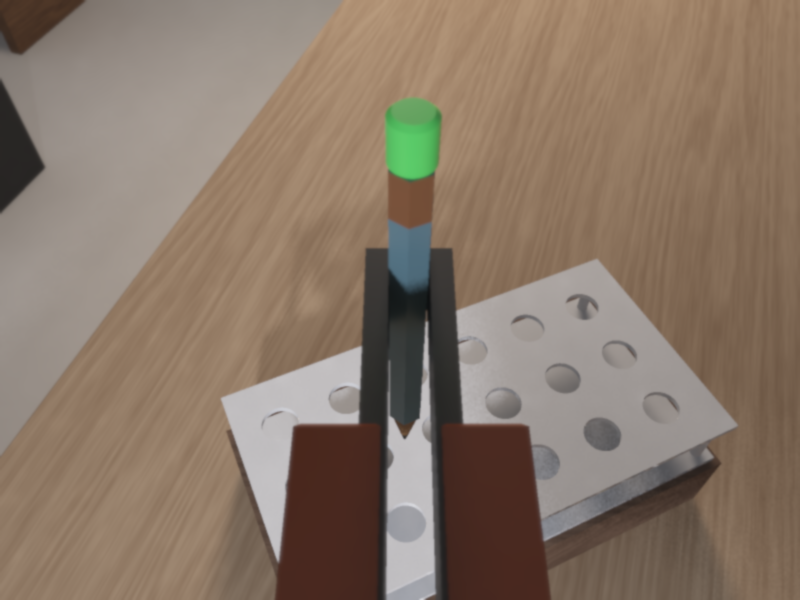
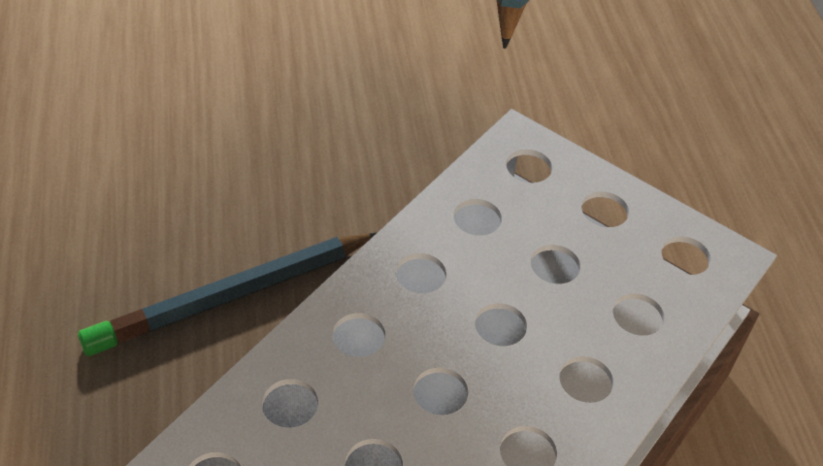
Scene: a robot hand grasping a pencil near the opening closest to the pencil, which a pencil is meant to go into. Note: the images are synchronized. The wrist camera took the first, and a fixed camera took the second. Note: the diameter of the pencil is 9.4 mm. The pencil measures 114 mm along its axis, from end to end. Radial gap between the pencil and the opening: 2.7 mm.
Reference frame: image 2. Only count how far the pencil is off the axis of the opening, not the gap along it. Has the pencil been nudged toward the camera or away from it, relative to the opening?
Away from it
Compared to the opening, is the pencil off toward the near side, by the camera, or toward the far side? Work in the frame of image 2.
Toward the far side, 1.1 mm.
